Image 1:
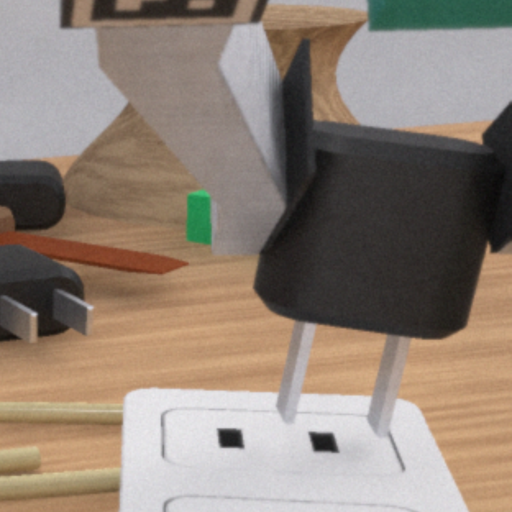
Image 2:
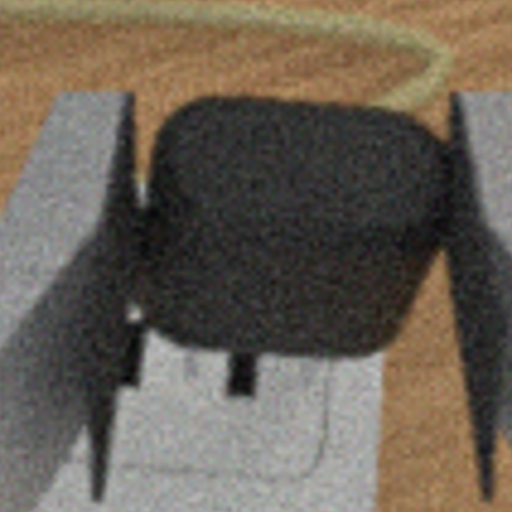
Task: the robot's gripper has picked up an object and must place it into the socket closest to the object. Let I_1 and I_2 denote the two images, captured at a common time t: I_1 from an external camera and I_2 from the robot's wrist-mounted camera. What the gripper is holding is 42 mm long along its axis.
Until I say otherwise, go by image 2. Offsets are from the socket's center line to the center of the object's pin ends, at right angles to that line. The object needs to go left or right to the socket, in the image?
Left

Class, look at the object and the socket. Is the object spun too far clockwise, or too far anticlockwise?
anticlockwise

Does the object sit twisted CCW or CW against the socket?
It sits twisted 5° CCW.

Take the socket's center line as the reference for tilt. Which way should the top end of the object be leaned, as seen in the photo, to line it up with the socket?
Left

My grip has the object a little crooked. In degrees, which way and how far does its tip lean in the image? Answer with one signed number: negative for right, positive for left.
9°

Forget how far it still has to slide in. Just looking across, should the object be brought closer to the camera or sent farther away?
farther away

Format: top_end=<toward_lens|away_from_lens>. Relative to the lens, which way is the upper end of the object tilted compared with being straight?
top_end=toward_lens

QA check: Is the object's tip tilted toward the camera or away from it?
The tip is tilted 2° away from the camera.

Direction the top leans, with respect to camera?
Toward the camera.
